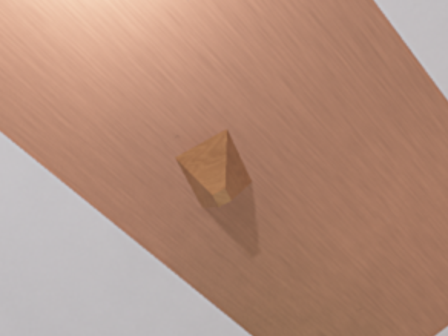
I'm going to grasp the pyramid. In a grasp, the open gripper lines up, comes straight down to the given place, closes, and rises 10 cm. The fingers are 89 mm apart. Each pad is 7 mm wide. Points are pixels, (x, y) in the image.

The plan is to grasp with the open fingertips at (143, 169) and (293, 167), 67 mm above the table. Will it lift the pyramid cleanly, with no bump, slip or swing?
No.
